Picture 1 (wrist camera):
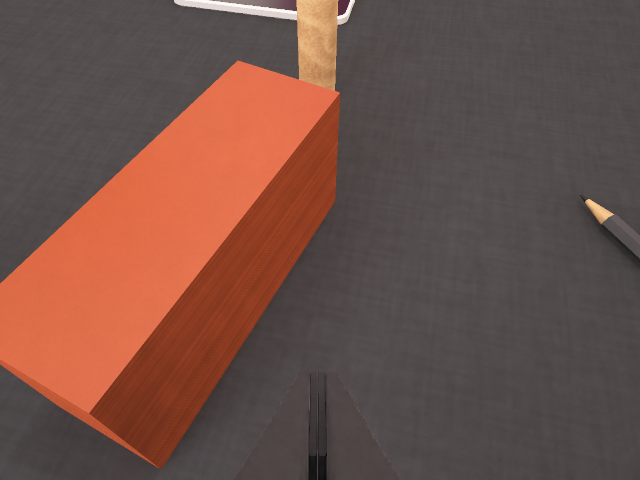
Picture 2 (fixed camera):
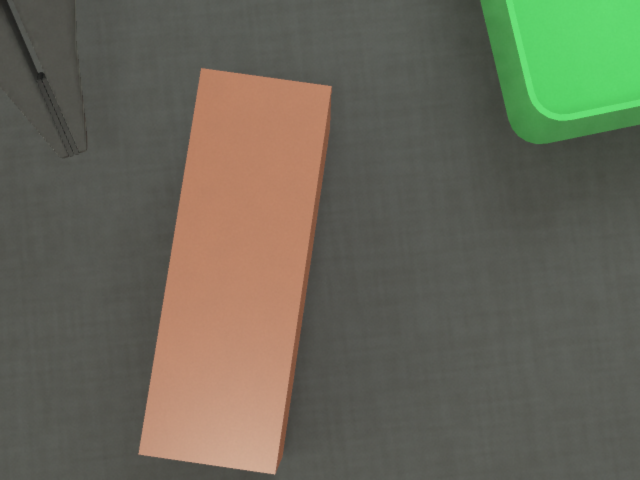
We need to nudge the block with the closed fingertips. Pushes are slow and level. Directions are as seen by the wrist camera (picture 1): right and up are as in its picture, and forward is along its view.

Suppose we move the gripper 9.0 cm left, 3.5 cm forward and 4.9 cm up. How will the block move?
It slides, and turns clockwise by about 35° (seen from above).

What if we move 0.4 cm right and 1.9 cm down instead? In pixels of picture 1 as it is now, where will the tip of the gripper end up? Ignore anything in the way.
(329, 444)

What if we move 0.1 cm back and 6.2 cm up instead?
(317, 192)

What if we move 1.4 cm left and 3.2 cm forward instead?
(281, 360)

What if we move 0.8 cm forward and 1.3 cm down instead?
(318, 417)

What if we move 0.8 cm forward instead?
(319, 378)

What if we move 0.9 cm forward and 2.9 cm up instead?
(318, 293)

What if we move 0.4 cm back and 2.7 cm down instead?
(317, 476)
